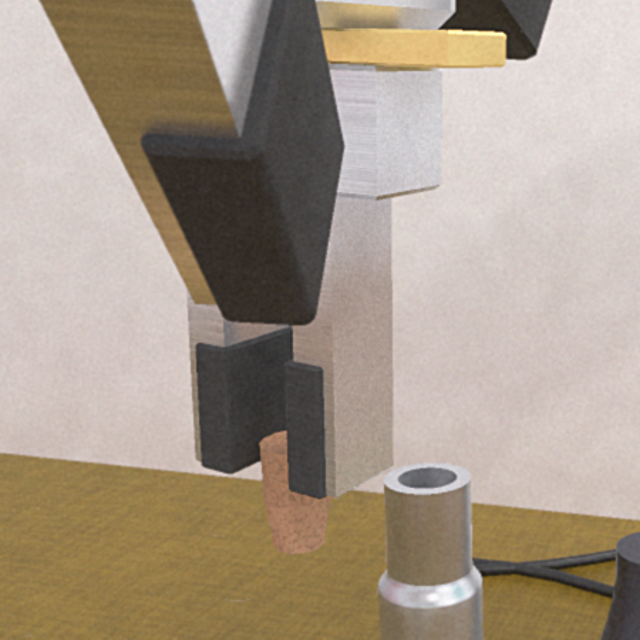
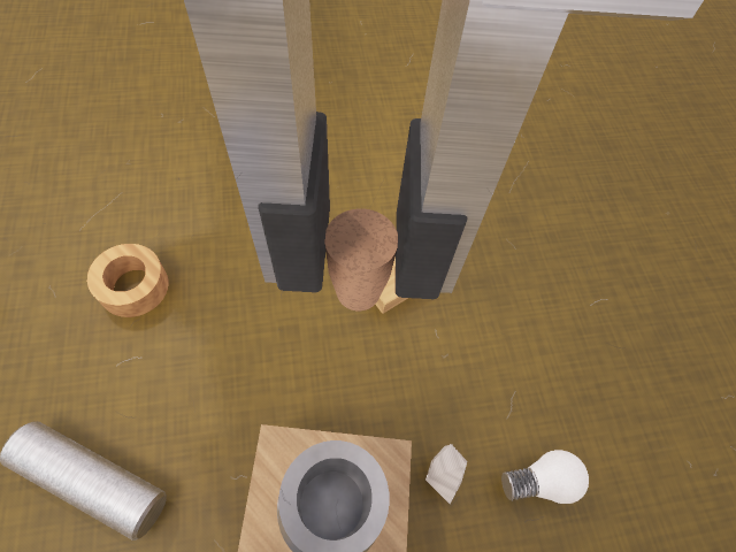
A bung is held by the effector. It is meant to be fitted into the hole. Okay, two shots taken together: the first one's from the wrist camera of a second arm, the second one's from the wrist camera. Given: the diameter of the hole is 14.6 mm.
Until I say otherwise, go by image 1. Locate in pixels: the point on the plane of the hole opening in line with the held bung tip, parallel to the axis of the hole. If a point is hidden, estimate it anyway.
(299, 544)
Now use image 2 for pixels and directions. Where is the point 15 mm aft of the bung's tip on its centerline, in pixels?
(360, 257)
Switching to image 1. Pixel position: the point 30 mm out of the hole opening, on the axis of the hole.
(424, 359)
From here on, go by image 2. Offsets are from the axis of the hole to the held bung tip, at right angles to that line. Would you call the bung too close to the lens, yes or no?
No
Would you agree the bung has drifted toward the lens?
No
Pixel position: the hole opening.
(334, 497)
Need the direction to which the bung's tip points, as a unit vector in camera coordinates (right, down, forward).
[-0.04, 0.48, 0.87]
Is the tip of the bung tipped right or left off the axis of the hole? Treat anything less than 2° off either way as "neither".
Right
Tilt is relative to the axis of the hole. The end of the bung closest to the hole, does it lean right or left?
It leans right.
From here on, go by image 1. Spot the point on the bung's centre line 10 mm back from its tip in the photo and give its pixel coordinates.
(297, 498)
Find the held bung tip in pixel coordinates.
(299, 542)
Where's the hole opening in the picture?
(427, 477)
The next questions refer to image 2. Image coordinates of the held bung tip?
(358, 290)
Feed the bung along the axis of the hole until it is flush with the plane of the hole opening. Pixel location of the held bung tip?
(358, 291)
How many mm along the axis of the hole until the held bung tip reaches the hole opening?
0.4 mm
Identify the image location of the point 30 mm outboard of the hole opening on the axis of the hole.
(340, 482)
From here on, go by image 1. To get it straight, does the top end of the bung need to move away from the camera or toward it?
Away
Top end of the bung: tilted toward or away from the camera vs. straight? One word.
toward
